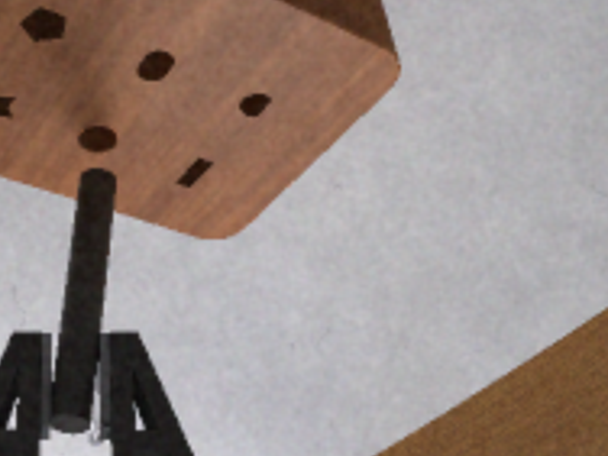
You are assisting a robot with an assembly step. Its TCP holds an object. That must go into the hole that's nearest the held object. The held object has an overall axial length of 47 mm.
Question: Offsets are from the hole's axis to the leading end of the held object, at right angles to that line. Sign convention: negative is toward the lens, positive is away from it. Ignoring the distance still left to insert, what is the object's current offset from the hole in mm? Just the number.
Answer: 1.4
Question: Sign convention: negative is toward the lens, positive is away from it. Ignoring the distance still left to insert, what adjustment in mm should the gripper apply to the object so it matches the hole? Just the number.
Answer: -1.4
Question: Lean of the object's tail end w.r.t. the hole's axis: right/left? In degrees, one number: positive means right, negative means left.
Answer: -6
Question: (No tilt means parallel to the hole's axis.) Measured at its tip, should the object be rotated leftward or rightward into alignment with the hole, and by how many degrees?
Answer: Leftward, 6°
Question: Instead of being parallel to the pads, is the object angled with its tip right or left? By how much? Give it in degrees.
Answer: 6 degrees right
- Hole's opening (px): [97, 139]
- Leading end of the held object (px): [98, 180]
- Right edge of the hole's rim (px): [117, 139]
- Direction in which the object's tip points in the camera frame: [0.10, -0.85, 0.51]
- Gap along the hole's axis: 8.0 mm
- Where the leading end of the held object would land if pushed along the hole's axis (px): [97, 145]
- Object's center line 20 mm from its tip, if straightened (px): [99, 276]
